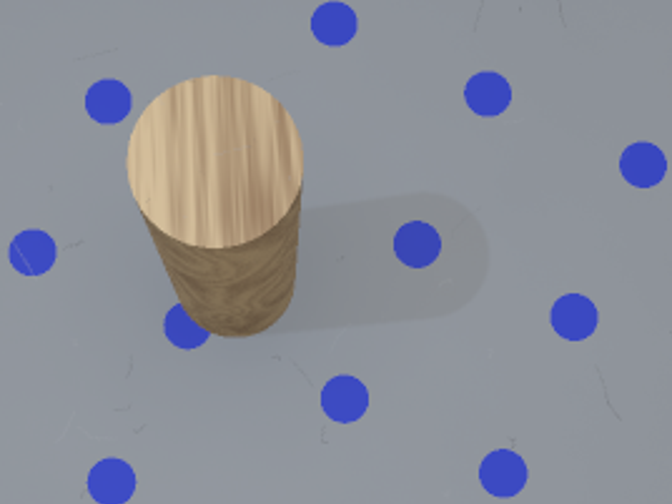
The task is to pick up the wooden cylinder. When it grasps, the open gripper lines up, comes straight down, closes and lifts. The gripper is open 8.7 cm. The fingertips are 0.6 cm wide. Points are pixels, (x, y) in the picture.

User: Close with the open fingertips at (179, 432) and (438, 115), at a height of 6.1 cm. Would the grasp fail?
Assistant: Yes
